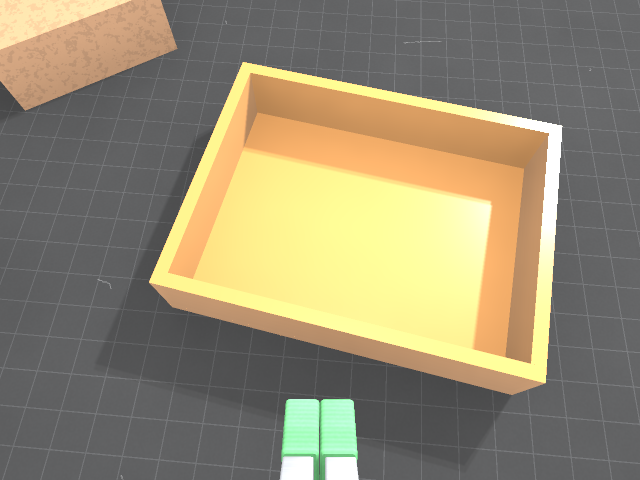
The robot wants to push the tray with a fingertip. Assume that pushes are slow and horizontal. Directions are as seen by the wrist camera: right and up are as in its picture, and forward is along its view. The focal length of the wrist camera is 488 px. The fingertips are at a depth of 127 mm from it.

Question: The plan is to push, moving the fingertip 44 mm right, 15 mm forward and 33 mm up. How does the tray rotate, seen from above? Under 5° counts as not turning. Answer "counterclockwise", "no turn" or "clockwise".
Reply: counterclockwise
